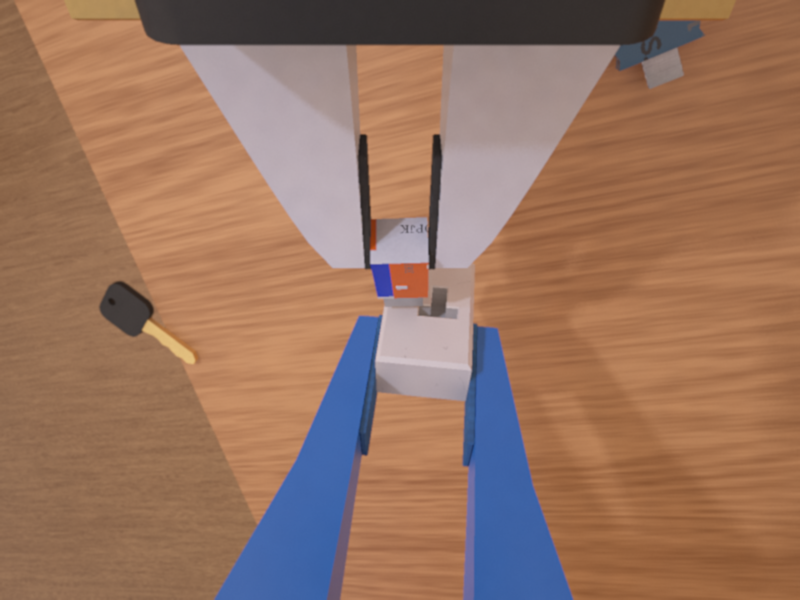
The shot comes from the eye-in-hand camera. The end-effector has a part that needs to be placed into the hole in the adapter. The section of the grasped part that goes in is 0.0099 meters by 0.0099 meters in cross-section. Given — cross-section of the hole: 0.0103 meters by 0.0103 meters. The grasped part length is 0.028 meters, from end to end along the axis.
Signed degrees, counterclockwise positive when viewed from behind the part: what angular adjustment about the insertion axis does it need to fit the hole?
-6
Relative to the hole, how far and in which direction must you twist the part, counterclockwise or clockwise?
Twist it 6° clockwise.
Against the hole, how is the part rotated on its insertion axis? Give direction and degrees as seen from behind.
Anticlockwise 6°
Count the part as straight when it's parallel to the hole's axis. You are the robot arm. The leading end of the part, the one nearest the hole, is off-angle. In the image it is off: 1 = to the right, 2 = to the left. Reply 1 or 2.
1
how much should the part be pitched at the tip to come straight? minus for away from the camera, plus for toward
+19°
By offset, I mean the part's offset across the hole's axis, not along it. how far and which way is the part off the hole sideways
9 mm left
